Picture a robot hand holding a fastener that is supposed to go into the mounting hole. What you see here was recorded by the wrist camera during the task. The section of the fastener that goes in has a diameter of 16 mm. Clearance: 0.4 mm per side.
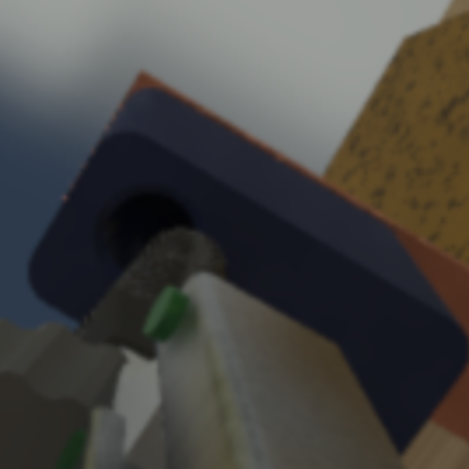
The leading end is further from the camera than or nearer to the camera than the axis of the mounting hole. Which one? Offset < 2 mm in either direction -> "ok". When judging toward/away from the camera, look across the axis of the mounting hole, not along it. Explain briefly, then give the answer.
Leading end at (184, 269), mounting hole at (149, 239)
Gap along the axis ≈ 1.5 mm
Pushed straight in, it lands at (185, 267)
Its miss has a component of 22.7 px further from the camera
Scale that way ≈ 5.3 px/mm
Offset = 22.7 / 5.3 = 4.3 mm
So: Further
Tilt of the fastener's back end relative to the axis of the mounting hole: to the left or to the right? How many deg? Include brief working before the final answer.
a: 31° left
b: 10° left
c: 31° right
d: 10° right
Leading end at (184, 269)
50 mm back along its center line: (107, 383)
If it were straight, that would be at (176, 381)
The difference has a component of 67.2 px to the left
At about 7.6 px/mm, that's 67.2 / 7.6 = 8.8 mm
Its back end leans asin(8.8 / 50) = 10° that way, so its leading end points to the right
So: b
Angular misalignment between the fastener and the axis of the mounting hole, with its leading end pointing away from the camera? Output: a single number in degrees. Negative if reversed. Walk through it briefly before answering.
Leading end at (184, 269)
50 mm back along its center line: (107, 383)
If it were straight, that would be at (176, 381)
The difference has a component of 16.1 px further from the camera
At about 7.11 px/mm, that's 16.1 / 7.11 = 2.3 mm
Its back end leans asin(2.3 / 50) = 3° that way, so its leading end points nearer to the camera
So: -3
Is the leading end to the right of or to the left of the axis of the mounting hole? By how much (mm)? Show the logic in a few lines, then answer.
Leading end at (184, 269), mounting hole at (149, 239)
Gap along the axis ≈ 1.5 mm
Pushed straight in, it lands at (185, 267)
Its miss has a component of 38.8 px to the right
Scale that way ≈ 5.51 px/mm
Offset = 38.8 / 5.51 = 7.0 mm
So: 7.0 mm right
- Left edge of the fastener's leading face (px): (146, 261)
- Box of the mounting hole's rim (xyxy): [104, 194, 195, 283]
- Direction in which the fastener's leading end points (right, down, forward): [0.28, -0.20, 0.94]
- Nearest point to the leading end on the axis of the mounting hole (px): (149, 241)
